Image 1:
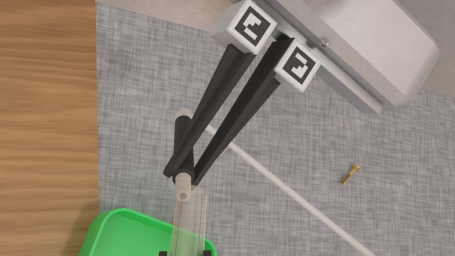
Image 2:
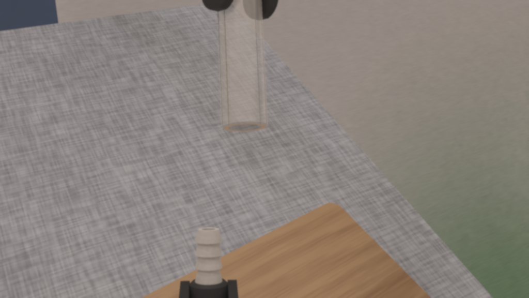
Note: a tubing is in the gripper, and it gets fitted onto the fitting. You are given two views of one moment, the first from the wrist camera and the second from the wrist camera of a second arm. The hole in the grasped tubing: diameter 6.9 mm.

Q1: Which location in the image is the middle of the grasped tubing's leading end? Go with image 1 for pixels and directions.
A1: (192, 195)
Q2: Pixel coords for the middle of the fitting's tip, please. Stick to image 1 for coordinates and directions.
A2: (183, 196)
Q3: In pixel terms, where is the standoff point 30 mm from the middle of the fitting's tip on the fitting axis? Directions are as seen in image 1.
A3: (182, 247)
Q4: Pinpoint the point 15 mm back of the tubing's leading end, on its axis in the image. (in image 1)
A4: (189, 229)
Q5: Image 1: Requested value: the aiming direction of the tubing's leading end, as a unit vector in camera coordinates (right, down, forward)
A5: [0.00, -0.57, 0.82]
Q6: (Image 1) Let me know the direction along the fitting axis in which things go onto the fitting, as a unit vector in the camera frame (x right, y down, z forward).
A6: [-0.08, -0.44, 0.90]
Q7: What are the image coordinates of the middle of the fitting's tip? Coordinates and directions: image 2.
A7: (208, 229)
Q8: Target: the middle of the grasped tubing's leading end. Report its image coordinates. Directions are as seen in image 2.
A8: (244, 127)
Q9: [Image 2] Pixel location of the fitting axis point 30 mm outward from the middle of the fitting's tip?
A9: (208, 103)
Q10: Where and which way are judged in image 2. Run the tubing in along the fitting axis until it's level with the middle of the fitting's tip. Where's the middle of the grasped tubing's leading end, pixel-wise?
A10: (244, 239)
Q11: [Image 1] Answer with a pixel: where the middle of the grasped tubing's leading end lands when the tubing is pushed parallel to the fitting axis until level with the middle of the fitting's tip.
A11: (191, 159)
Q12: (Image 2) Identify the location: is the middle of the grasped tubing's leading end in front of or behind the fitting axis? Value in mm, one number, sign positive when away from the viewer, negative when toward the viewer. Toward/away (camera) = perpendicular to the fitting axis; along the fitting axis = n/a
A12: -14.7
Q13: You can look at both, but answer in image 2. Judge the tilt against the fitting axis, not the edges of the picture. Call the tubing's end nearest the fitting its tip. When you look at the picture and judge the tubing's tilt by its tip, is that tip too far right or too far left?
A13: The tip is too far right.
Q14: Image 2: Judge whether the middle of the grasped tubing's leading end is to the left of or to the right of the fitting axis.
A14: Right
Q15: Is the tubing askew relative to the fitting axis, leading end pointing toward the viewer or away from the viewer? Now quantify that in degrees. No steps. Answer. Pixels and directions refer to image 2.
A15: Toward, 10 deg
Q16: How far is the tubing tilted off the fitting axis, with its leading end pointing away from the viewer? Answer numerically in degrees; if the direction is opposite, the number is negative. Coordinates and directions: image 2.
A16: -10
